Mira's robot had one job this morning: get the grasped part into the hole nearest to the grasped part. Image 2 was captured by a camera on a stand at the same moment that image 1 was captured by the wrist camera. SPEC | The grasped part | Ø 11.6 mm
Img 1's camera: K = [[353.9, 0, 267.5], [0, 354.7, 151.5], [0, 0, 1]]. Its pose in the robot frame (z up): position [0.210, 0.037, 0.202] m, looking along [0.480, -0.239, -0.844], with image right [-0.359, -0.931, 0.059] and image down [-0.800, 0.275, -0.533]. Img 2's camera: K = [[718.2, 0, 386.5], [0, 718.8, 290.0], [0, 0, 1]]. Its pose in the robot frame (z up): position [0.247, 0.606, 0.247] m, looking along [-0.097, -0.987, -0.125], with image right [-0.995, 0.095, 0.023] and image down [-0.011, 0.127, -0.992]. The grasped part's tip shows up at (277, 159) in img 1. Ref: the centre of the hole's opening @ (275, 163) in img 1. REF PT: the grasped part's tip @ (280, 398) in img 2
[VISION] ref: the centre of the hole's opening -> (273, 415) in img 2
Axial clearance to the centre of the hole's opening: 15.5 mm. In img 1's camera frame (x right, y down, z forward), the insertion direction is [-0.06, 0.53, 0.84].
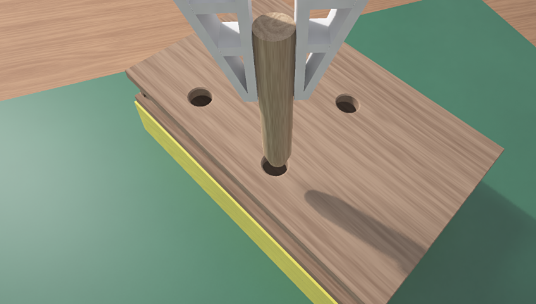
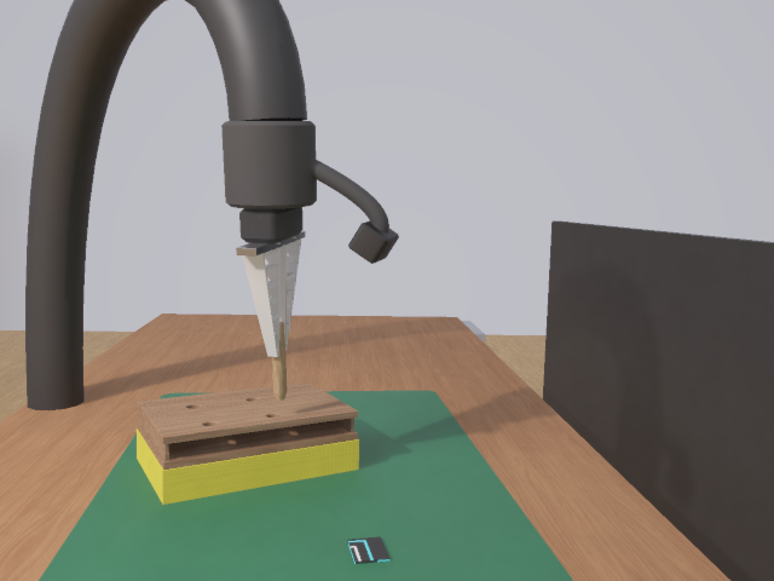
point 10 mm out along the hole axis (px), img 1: (277, 152)
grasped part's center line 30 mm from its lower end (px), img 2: (279, 365)
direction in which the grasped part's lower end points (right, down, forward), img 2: [0.00, 0.98, 0.22]
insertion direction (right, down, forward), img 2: [-0.02, 0.99, 0.13]
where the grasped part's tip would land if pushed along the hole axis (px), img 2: (280, 416)
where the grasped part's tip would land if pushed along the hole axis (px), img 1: (274, 176)
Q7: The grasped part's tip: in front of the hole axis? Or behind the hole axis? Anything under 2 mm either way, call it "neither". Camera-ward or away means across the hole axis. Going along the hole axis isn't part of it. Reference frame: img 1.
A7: in front
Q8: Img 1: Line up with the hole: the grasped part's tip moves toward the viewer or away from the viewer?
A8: away
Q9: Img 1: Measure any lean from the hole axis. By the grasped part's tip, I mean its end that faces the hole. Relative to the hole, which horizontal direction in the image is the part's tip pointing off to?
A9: Right
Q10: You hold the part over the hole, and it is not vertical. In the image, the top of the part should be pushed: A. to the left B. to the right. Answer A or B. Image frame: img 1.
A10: B
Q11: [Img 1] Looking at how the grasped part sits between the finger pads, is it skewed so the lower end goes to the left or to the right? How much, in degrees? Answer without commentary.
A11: 0 degrees
